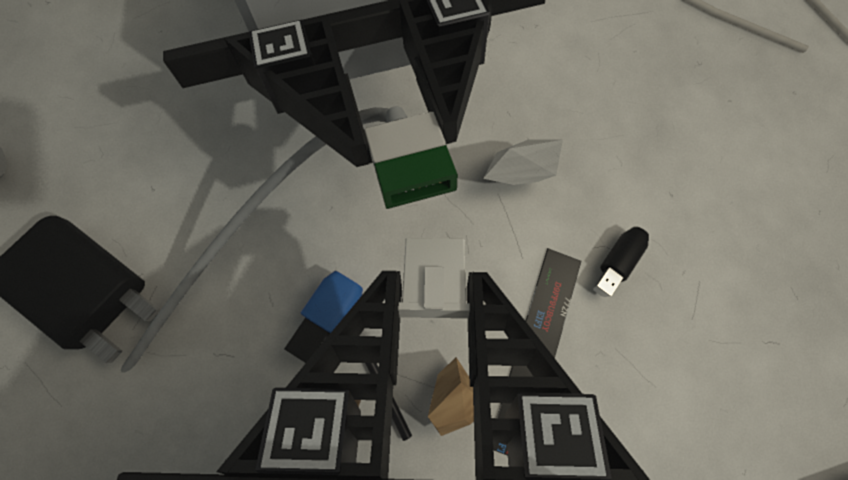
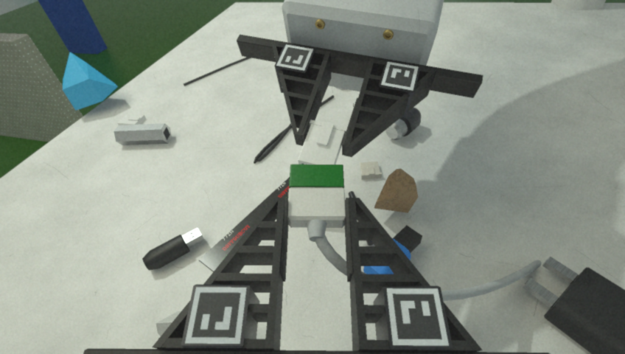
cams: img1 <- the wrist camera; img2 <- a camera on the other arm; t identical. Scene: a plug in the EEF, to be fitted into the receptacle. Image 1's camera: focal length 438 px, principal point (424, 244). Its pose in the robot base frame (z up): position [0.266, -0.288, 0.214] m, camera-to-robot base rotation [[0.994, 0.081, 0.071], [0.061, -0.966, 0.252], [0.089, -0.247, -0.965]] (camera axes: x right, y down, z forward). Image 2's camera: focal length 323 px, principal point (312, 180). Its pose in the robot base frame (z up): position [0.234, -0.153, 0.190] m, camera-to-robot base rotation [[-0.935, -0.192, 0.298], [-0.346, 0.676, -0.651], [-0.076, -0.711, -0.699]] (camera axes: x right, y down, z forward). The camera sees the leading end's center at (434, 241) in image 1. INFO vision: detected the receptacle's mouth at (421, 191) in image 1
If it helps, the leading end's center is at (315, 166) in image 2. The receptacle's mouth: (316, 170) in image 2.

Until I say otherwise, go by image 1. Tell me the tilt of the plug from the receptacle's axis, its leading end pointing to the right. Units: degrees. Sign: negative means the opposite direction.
16
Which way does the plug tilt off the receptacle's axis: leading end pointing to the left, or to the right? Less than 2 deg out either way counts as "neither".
Right
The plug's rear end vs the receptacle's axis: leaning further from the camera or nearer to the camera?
Nearer
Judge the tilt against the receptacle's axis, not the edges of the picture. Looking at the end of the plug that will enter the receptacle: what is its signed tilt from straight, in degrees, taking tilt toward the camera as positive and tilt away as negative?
-10°
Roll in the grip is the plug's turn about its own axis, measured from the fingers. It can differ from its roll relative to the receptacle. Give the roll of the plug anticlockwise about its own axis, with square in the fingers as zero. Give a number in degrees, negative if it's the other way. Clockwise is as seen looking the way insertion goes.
0
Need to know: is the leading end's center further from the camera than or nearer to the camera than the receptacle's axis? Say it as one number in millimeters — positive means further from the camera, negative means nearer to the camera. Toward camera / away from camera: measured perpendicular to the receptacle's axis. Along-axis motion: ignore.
12
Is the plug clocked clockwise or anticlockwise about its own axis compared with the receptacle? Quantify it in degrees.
3 deg clockwise
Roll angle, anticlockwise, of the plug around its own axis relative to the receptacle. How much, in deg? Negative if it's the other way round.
-3
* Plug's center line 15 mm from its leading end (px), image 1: (434, 287)
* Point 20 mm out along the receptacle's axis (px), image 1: (442, 254)
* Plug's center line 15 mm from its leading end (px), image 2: (324, 140)
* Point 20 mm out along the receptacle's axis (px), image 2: (316, 133)
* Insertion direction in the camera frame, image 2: [-0.01, 0.84, -0.54]
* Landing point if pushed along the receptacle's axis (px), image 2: (315, 186)
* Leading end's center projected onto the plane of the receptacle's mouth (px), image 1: (425, 212)
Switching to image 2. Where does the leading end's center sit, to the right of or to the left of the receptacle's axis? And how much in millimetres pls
1 mm left
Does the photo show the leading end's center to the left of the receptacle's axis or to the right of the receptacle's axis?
Left
